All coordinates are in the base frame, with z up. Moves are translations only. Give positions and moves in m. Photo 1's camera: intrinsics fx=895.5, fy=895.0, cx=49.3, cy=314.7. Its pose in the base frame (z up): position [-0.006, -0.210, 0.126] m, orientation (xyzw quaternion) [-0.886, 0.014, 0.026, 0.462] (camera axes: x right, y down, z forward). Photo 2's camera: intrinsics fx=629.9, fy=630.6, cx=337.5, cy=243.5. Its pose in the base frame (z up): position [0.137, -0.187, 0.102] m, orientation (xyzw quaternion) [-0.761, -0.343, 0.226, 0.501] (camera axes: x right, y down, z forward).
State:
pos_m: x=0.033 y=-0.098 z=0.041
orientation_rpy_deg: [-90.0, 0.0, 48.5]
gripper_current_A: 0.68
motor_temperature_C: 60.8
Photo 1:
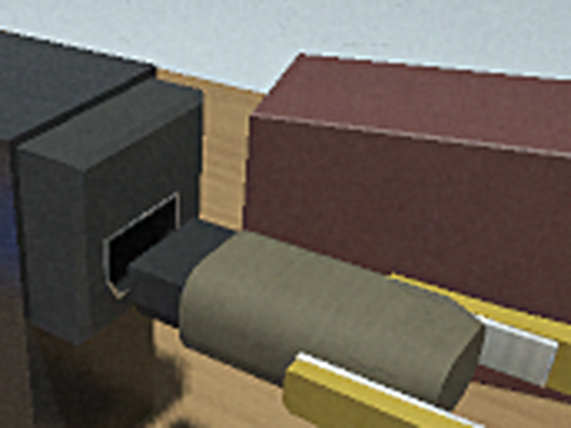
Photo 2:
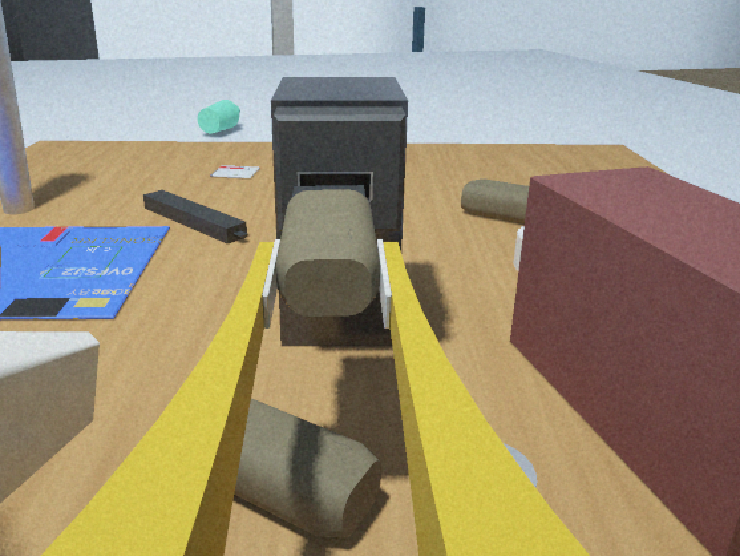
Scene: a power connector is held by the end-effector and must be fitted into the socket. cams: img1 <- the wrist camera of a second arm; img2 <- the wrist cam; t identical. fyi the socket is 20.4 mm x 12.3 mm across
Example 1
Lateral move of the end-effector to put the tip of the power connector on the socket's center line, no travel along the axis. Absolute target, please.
x=0.034 y=-0.097 z=0.042
